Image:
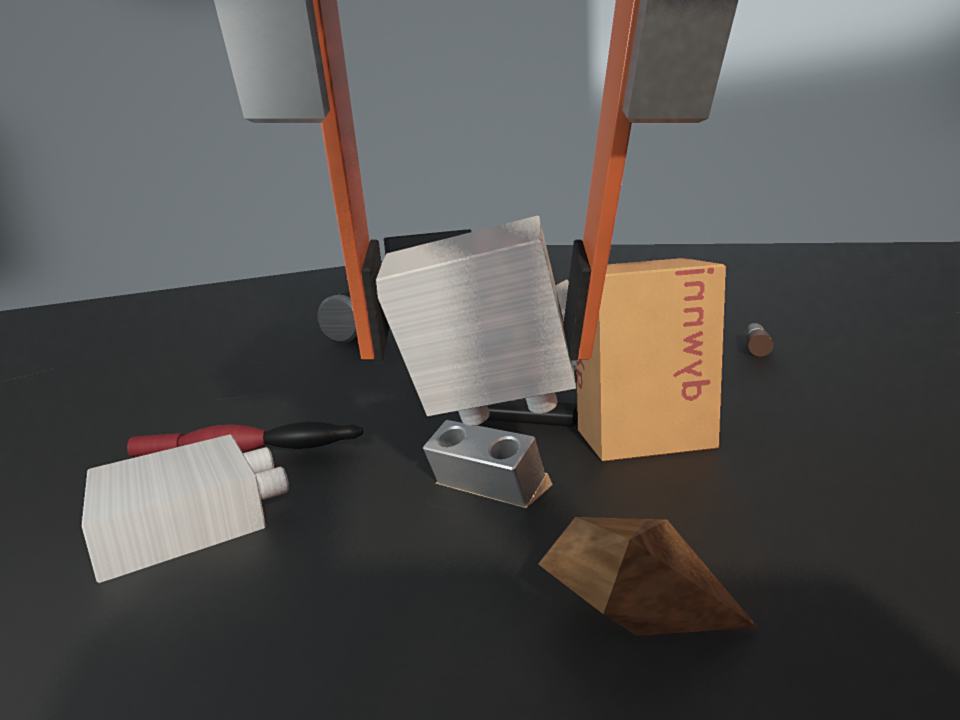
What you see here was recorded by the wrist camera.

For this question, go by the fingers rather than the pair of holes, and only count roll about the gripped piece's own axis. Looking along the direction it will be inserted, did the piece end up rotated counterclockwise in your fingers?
No
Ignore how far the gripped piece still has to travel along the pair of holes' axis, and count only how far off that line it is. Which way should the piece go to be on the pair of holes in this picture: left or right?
left
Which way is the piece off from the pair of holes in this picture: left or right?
right
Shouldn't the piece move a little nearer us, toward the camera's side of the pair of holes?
No
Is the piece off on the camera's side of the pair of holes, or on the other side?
the camera's side
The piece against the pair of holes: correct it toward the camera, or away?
away
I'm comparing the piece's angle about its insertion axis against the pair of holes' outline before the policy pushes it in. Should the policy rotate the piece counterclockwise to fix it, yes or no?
No.
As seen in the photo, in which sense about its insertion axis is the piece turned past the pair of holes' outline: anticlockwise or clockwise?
anticlockwise
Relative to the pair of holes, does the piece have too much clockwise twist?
No.
